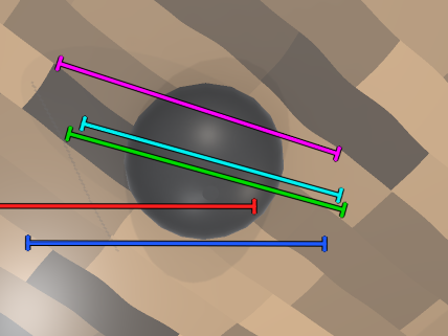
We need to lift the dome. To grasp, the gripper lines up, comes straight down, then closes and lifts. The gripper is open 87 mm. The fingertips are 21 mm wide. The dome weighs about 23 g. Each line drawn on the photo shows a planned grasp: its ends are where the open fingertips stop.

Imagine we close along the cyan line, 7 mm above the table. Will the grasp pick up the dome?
Yes.
